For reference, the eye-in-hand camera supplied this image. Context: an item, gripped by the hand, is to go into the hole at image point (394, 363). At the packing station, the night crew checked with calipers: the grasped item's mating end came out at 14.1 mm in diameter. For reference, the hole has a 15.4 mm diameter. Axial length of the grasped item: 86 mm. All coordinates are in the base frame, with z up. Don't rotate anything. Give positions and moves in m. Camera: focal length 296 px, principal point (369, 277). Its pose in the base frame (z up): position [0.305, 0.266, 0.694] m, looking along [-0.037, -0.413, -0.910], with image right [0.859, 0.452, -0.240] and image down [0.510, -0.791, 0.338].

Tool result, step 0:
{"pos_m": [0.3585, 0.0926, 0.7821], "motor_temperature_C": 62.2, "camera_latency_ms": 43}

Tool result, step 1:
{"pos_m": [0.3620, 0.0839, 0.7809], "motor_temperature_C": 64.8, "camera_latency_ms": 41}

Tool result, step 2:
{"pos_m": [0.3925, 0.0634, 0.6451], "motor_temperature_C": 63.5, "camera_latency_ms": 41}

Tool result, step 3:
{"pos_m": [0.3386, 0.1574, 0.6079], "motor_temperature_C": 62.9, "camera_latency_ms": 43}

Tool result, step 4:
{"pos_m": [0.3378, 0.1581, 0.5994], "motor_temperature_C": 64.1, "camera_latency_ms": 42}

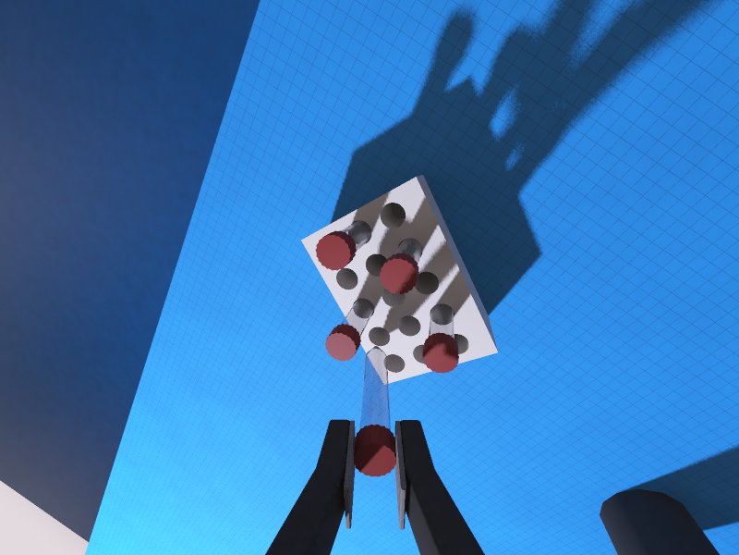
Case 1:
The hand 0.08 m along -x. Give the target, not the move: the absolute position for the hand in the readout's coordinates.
[0.2578, 0.1581, 0.5994]

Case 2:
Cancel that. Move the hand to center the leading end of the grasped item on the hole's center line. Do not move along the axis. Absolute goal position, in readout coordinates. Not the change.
[0.3555, 0.1495, 0.5994]

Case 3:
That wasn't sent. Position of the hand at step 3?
[0.3386, 0.1574, 0.6079]

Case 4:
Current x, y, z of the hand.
[0.3378, 0.1581, 0.5994]
